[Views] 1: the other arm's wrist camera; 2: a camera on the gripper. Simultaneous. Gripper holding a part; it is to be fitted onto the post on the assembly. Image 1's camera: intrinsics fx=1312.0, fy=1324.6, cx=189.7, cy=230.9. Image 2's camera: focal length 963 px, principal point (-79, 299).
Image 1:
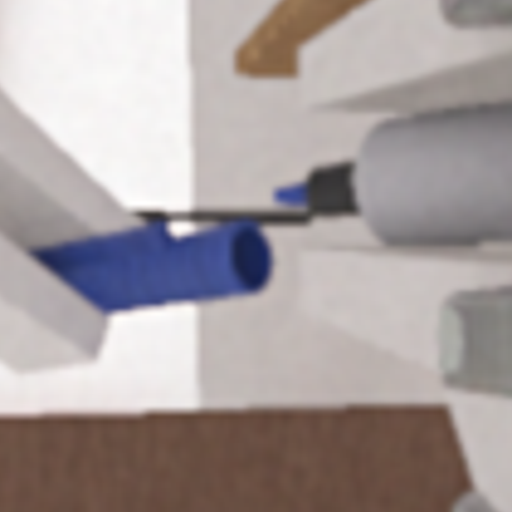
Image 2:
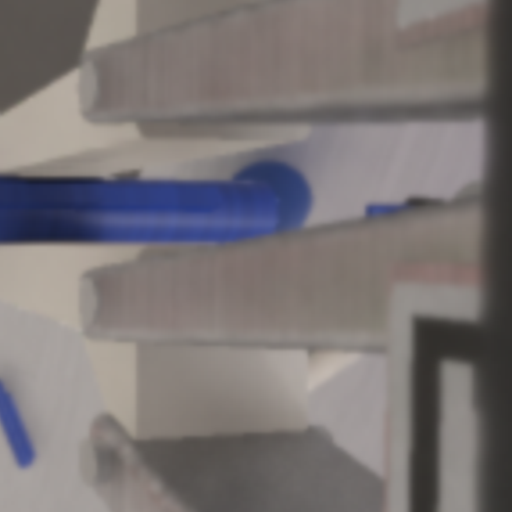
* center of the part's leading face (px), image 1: (251, 257)
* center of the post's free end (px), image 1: (278, 196)
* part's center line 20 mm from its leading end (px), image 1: (141, 276)
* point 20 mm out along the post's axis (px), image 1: (165, 208)
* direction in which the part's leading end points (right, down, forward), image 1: [0.73, -0.15, -0.67]
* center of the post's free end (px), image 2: (369, 209)
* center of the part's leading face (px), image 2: (260, 213)
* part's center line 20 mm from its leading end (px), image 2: (137, 211)
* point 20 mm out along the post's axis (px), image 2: (243, 190)
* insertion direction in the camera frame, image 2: [0.97, 0.12, 0.20]
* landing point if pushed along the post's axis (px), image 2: (328, 223)
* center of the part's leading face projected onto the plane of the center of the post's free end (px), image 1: (319, 252)
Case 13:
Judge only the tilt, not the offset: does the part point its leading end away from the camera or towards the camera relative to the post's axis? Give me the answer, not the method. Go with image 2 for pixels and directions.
away
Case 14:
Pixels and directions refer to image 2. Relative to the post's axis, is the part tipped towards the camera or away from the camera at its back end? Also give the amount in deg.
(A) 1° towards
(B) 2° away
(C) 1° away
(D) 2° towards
D
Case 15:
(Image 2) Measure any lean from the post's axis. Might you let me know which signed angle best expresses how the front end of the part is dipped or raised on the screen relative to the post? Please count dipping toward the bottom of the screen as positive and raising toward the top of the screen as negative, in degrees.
-7°
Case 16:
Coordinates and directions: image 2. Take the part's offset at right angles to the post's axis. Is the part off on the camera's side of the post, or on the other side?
the other side
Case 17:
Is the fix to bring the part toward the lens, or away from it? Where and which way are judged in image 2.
Toward the lens, 8.9 mm.
